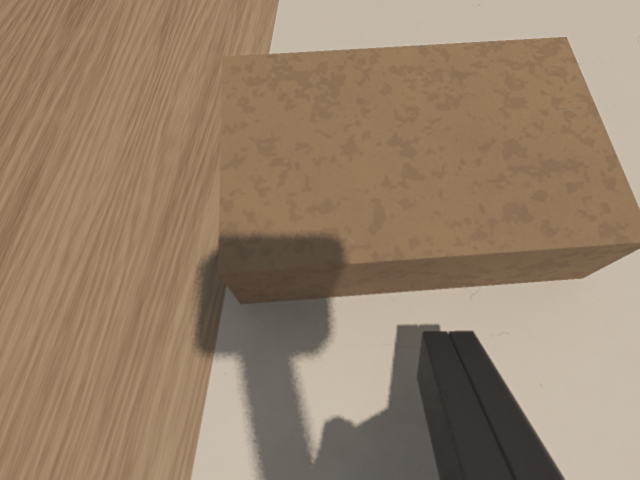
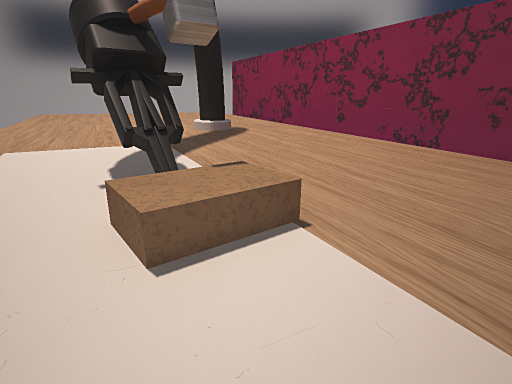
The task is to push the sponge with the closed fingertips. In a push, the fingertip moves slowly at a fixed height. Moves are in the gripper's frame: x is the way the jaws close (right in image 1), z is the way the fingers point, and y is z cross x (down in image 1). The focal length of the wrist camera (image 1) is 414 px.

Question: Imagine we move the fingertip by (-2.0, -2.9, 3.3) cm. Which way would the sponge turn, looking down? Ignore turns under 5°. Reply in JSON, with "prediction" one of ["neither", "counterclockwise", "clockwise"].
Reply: {"prediction": "clockwise"}
